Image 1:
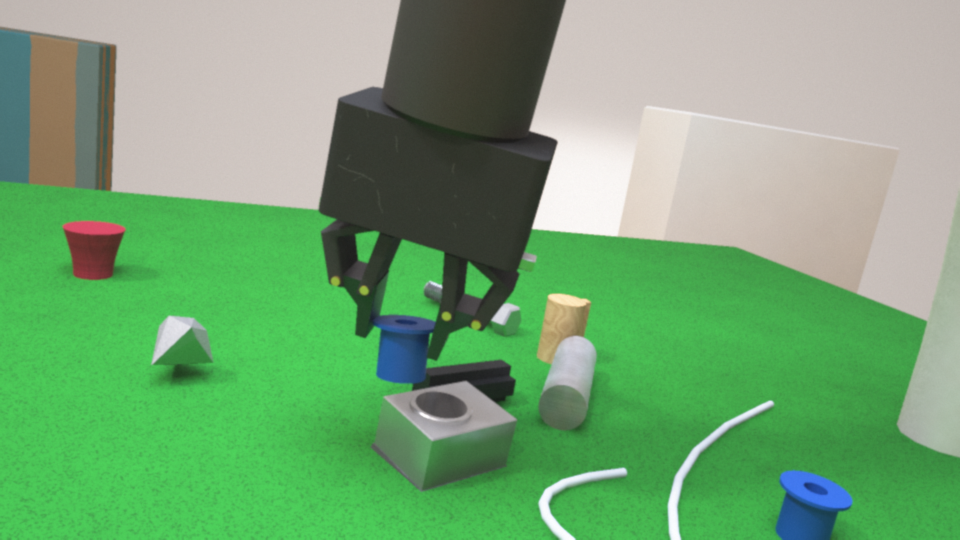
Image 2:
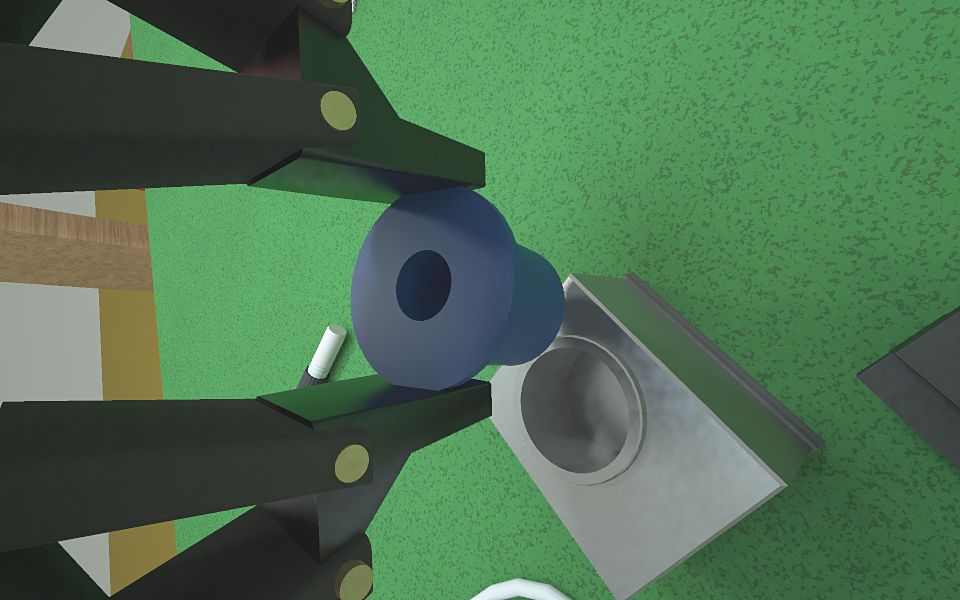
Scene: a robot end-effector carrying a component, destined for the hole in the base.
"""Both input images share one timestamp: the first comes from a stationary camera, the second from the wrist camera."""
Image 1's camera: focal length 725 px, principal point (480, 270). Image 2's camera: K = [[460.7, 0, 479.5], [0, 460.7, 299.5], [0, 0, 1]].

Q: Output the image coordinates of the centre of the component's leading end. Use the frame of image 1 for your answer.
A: (400, 376)

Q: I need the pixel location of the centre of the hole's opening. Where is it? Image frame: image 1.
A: (441, 404)

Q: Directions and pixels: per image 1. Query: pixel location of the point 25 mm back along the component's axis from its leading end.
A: (405, 329)

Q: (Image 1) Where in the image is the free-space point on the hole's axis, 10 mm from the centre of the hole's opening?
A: (445, 388)

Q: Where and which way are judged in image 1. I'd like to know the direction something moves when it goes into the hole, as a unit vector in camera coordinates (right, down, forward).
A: [-0.20, 0.93, 0.29]

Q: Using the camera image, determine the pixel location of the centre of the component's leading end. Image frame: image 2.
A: (509, 306)

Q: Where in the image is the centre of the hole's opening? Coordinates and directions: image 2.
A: (569, 409)

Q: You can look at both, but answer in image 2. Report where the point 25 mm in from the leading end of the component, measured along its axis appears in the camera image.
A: (438, 288)

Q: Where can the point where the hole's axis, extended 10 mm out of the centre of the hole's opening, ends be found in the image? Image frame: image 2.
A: (544, 416)

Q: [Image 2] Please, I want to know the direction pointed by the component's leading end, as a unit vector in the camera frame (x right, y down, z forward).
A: [0.55, 0.13, 0.83]

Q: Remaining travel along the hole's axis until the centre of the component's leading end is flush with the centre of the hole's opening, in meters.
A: 0.014 m

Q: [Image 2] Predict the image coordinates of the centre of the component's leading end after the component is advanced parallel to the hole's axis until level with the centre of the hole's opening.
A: (545, 306)

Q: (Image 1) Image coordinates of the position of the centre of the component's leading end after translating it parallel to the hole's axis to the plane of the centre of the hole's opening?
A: (396, 399)

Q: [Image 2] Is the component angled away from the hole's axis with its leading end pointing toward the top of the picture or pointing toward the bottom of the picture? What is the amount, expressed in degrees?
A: down, 5°

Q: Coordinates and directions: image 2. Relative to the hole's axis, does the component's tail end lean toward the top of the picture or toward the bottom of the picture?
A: up

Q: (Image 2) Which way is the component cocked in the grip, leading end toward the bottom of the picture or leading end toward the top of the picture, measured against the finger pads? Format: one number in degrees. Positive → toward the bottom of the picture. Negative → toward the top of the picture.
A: 10

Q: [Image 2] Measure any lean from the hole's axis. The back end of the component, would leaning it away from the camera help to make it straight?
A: Yes

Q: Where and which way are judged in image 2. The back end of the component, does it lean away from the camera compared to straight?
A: No

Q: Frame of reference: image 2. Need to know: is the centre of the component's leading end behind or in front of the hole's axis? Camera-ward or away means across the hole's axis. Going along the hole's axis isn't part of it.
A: behind

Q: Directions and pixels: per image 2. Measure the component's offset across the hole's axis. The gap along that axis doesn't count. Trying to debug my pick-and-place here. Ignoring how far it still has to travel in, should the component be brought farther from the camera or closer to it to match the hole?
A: Closer
